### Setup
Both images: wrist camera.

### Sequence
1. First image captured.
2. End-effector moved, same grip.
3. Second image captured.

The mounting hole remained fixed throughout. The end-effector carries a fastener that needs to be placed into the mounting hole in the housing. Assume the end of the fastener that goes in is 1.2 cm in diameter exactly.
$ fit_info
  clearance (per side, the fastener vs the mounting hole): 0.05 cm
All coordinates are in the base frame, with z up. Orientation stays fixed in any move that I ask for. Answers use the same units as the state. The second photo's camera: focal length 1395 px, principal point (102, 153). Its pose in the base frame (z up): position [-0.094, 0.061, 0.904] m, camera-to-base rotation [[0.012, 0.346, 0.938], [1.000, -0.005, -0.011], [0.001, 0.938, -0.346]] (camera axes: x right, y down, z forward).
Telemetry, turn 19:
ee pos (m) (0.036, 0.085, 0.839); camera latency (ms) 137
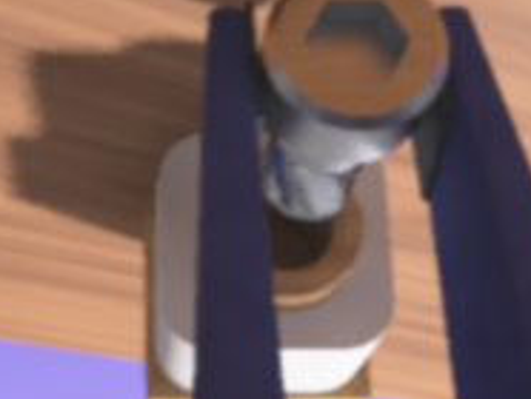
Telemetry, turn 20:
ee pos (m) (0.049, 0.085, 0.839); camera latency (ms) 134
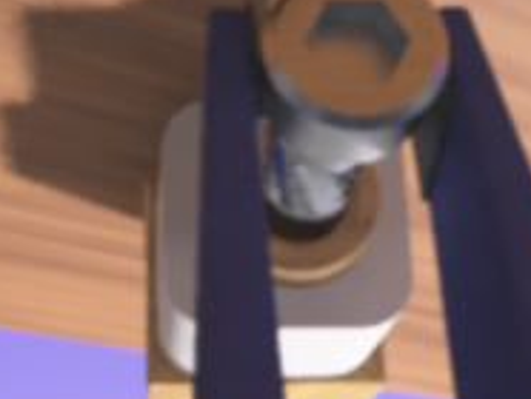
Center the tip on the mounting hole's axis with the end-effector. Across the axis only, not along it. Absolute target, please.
(0.049, 0.085, 0.839)
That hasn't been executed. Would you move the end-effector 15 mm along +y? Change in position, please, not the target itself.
(0.000, 0.015, 0.000)
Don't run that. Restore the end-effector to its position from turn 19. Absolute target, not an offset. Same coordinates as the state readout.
(0.036, 0.085, 0.839)
